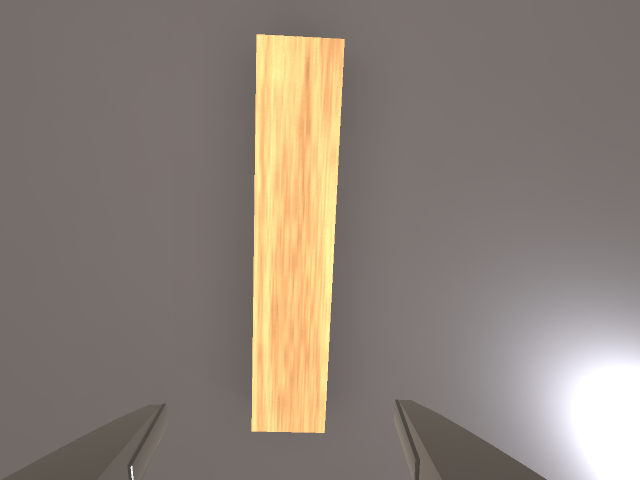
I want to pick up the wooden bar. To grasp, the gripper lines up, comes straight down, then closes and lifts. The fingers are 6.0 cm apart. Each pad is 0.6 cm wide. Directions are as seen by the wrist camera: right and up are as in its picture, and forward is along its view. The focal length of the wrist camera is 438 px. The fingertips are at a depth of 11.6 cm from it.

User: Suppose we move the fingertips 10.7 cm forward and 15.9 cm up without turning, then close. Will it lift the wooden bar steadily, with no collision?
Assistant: No.
